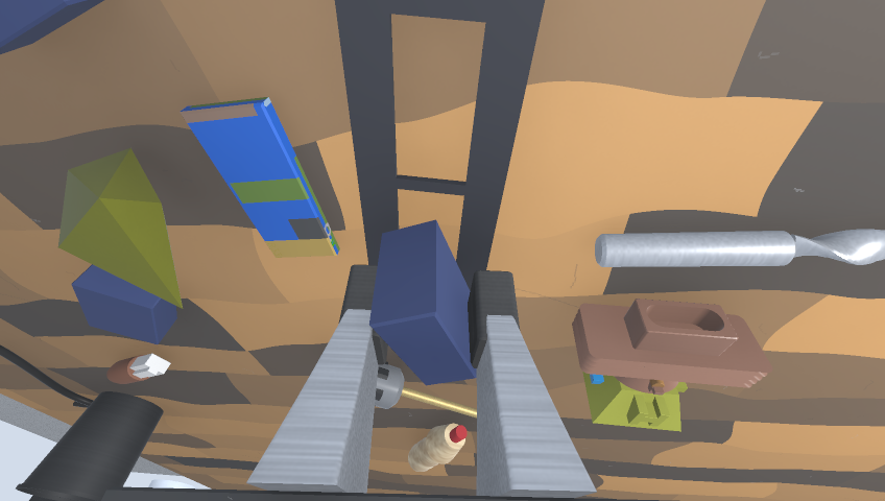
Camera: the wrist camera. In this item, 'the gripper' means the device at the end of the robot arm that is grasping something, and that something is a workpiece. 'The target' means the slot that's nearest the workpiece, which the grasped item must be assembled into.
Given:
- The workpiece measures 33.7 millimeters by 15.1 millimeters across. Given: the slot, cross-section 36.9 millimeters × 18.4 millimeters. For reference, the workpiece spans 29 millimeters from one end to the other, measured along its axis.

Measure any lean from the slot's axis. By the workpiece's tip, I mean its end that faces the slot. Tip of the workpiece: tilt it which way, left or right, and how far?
6° to the right
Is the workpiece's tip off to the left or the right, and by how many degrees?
The left, 6°
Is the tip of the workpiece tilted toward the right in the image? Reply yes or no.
no
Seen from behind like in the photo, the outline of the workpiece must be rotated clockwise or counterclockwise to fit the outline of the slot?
clockwise
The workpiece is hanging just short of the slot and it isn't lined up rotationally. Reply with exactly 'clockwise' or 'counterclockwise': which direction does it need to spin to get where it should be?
clockwise
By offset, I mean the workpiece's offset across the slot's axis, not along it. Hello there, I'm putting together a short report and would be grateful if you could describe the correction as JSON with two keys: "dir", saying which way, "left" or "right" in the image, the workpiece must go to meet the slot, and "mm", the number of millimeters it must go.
{"dir": "left", "mm": 1.9}
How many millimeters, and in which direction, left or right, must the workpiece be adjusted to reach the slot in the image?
1.9 mm, left
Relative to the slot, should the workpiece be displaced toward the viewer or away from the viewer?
Toward the viewer
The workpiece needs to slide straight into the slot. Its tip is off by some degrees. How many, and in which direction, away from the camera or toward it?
2 degrees, toward the camera.
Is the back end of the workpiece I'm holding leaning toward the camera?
No.
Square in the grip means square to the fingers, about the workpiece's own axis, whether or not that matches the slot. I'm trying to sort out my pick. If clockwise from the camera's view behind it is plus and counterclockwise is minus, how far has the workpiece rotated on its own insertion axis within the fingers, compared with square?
-22°
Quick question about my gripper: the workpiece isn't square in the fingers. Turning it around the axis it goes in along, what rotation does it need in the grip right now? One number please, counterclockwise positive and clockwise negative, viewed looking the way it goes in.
-22°
